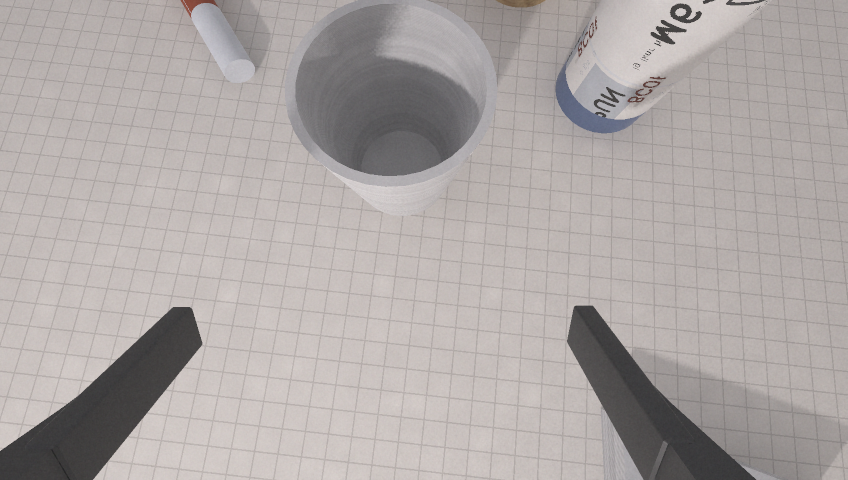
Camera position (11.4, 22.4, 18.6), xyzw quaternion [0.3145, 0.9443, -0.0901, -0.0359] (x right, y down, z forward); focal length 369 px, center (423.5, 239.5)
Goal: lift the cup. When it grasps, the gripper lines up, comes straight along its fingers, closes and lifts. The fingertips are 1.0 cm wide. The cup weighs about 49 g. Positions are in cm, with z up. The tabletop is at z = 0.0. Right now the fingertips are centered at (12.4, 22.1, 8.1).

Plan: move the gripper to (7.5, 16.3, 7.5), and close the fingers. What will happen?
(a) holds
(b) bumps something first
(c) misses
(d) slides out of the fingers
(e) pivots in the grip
a
